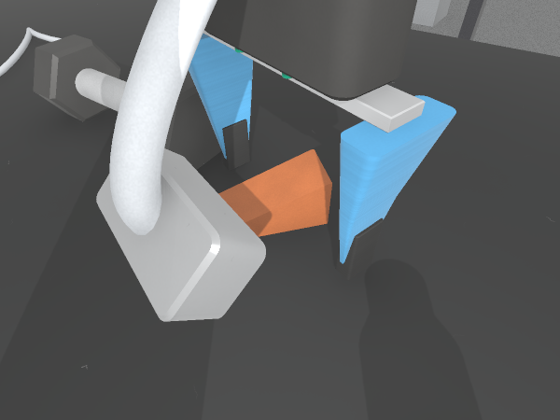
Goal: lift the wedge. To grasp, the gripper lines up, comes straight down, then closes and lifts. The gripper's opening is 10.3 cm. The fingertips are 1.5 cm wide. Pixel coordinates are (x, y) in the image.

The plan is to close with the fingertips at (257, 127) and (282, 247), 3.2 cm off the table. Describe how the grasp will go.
The fingers miss it, and close on air.
